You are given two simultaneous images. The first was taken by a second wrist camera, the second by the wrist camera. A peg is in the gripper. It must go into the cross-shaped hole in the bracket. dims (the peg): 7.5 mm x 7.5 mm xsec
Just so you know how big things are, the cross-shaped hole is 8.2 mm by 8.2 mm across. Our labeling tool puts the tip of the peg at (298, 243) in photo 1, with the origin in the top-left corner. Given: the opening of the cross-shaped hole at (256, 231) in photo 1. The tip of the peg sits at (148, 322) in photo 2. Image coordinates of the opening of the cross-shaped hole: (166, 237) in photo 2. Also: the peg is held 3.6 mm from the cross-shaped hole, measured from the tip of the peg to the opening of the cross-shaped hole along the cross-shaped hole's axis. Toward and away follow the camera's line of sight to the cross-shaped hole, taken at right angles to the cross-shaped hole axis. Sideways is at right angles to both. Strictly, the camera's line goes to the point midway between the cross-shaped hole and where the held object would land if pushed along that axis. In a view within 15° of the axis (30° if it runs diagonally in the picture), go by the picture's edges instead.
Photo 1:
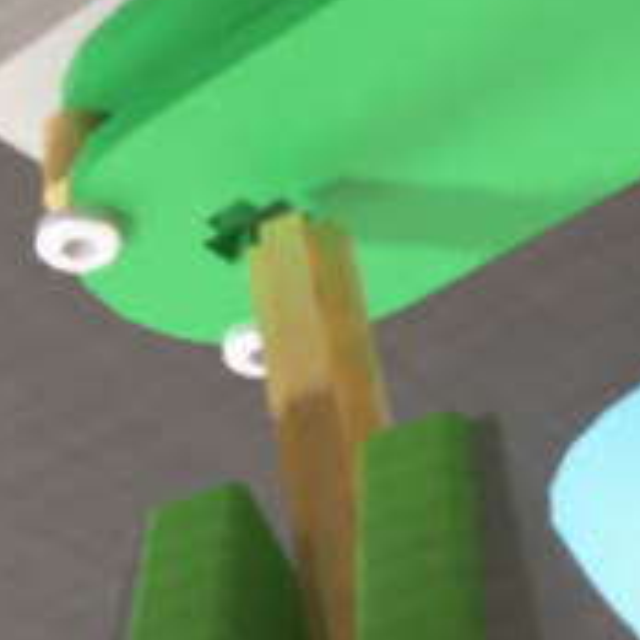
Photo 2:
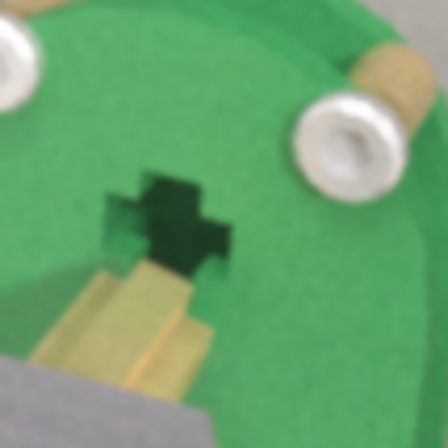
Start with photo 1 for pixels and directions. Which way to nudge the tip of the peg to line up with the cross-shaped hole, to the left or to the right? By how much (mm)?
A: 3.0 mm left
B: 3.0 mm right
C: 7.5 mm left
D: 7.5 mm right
A
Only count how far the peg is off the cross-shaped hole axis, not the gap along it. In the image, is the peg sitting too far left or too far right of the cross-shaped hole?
Right
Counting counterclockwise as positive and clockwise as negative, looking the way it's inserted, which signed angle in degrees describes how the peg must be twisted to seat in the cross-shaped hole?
15°
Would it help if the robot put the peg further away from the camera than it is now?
Yes
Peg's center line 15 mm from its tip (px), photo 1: (331, 416)
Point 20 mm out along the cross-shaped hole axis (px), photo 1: (290, 461)
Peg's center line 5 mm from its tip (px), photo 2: (119, 361)
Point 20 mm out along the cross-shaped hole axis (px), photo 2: (42, 387)
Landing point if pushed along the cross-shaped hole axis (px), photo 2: (168, 296)
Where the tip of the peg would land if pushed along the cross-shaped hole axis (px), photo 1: (291, 205)
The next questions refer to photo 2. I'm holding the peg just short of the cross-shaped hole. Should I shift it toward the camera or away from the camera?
I should shift it toward the camera.
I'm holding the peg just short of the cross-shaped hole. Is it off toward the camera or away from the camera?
It's off away from the camera.
